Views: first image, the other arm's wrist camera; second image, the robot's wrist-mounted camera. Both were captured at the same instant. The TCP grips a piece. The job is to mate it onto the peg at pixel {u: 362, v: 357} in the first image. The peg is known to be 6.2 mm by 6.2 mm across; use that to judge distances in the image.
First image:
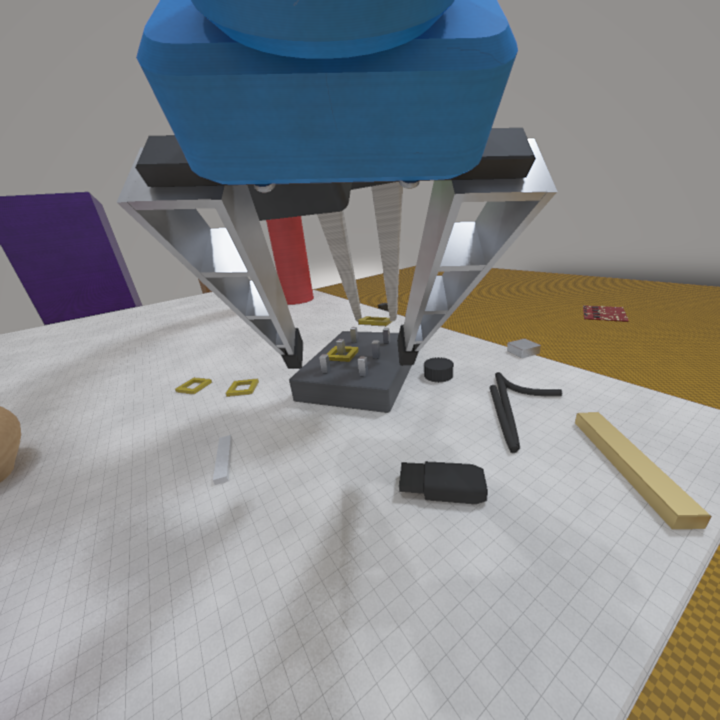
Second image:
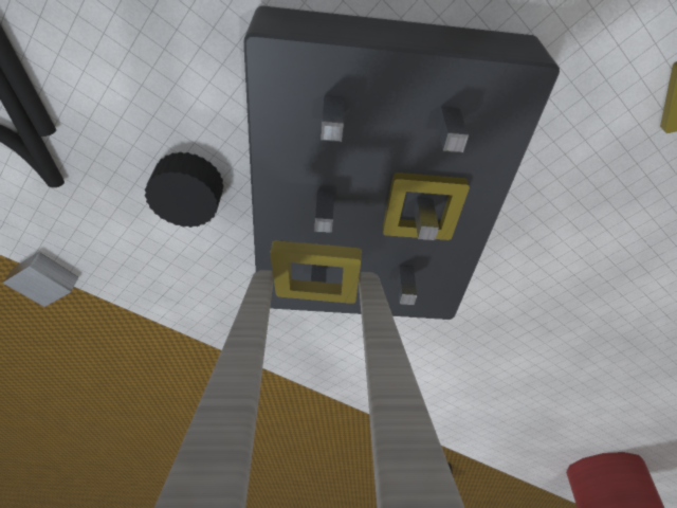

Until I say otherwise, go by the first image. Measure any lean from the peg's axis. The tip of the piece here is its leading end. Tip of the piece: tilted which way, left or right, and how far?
6.6° to the left
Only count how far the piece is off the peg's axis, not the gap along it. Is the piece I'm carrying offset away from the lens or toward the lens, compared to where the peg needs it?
It's offset away from the lens.
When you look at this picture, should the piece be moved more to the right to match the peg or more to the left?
left
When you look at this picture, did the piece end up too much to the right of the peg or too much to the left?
right
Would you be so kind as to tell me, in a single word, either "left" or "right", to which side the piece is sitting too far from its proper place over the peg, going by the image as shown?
right
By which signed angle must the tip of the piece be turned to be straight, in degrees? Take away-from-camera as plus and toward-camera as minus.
+8.4°
